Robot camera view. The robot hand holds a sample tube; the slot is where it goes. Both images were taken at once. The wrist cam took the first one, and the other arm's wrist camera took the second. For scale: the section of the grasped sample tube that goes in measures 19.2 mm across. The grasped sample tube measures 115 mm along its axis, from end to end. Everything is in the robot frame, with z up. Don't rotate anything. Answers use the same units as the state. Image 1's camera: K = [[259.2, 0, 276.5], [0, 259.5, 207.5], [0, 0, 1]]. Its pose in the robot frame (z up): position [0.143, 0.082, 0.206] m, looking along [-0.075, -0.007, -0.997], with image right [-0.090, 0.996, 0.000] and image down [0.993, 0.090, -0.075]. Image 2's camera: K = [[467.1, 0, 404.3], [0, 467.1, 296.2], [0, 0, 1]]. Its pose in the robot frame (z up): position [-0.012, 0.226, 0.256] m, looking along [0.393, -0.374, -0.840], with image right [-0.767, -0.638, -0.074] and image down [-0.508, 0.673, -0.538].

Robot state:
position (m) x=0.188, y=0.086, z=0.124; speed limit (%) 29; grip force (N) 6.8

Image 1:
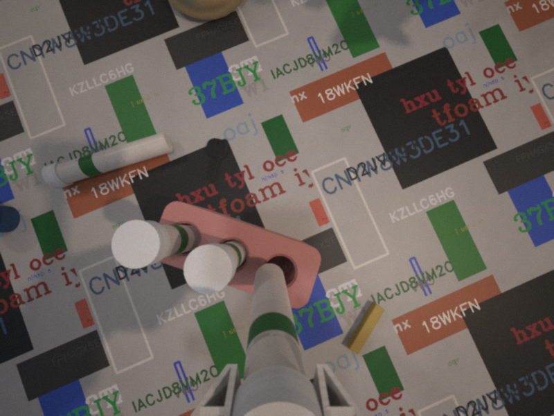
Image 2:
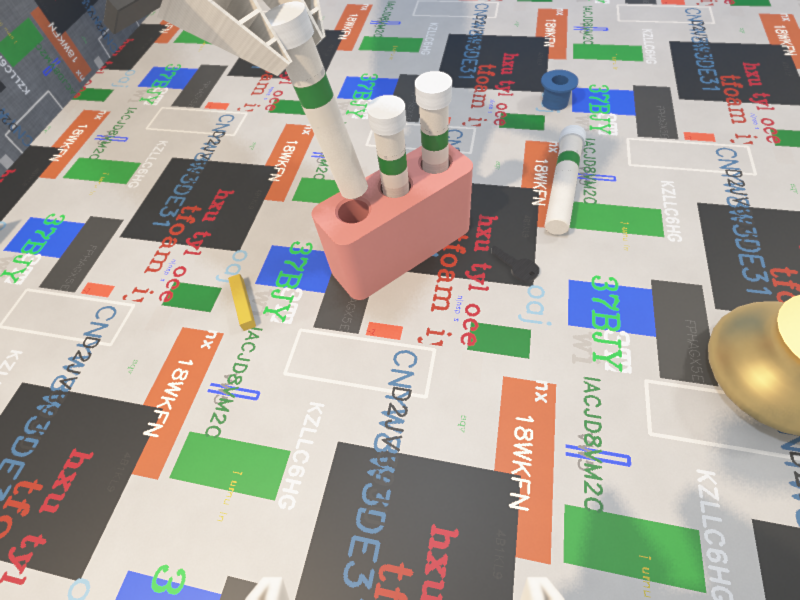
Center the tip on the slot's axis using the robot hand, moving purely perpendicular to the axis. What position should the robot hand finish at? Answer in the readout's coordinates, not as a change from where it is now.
x=0.186, y=0.093, z=0.124
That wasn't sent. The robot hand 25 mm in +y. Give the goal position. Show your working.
Now at x=0.188, y=0.086, z=0.124
Move by x=0.000, y=0.025, z=0.000
x: 0.188 + 0.000 = 0.188
y: 0.086 + 0.025 = 0.111
z: 0.124 + 0.000 = 0.124
Final answer: x=0.188, y=0.111, z=0.124
